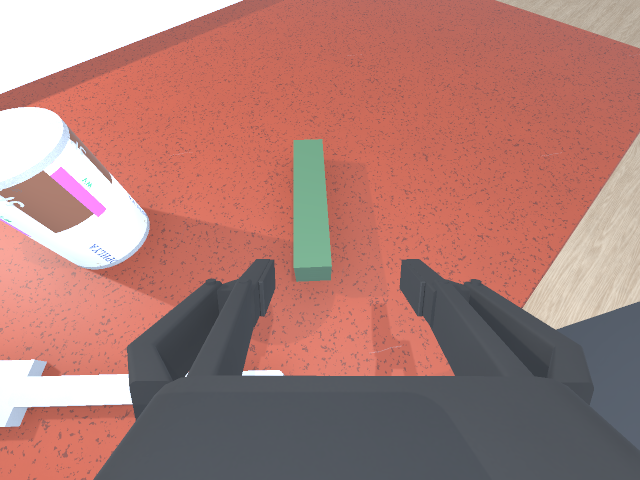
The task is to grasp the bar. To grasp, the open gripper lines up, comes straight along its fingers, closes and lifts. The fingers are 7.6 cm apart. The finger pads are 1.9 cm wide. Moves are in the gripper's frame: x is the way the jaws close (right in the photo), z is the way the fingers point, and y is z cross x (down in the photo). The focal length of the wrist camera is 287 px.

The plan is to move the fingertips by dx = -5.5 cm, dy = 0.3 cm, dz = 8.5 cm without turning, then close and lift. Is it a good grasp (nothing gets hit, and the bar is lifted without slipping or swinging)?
No.
